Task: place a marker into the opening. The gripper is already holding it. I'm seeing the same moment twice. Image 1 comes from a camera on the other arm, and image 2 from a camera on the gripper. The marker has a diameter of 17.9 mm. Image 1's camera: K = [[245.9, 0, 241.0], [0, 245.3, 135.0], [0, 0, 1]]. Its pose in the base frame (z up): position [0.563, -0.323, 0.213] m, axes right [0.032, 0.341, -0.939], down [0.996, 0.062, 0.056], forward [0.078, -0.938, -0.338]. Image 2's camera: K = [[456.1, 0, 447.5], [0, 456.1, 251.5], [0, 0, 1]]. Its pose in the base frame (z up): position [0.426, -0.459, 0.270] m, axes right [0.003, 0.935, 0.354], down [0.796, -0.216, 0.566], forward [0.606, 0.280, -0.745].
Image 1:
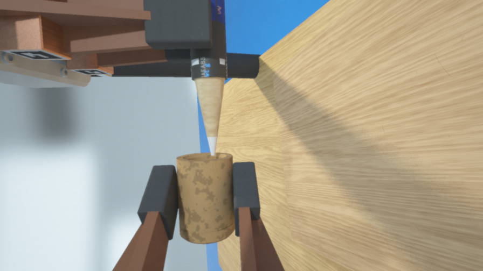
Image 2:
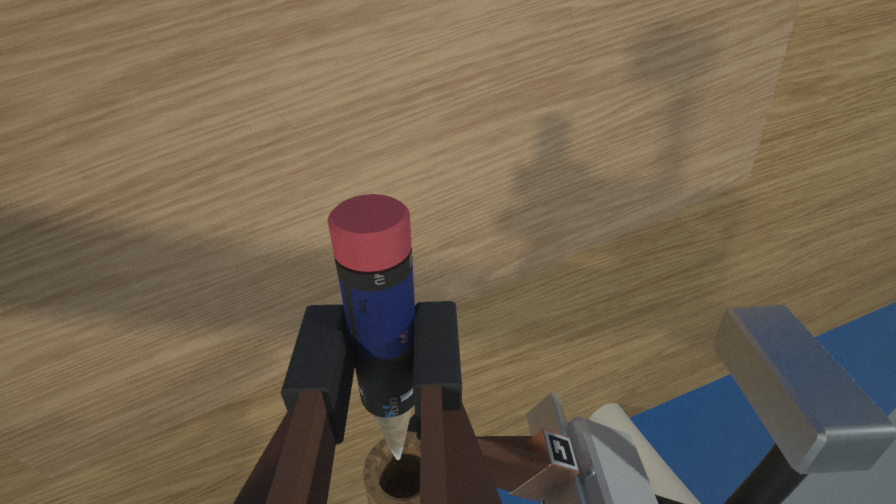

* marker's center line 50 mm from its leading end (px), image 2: (387, 366)

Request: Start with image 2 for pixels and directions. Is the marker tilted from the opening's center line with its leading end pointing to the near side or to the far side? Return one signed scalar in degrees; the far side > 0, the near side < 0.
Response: 1
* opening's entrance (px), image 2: (403, 468)
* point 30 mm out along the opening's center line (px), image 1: (202, 96)
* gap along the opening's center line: 0.2 mm
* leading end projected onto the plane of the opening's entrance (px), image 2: (398, 457)
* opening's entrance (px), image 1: (204, 156)
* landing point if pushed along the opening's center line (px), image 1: (213, 155)

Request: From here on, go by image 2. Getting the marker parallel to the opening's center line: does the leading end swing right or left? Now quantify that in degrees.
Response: 0°

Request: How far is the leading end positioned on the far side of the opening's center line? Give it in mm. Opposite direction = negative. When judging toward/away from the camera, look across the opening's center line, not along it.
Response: 4.3

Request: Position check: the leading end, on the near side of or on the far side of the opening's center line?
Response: far side
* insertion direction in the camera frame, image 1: [0.03, 1.00, 0.08]
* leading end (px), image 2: (398, 457)

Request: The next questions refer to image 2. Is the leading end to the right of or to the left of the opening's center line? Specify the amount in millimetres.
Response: left, 1.5 mm

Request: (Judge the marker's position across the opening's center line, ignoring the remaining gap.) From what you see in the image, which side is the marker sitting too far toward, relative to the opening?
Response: The left
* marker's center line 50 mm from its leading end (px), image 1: (208, 55)
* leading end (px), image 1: (213, 155)

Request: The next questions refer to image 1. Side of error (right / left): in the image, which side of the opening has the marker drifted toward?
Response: Right

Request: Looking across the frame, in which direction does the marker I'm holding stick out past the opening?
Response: To the right.
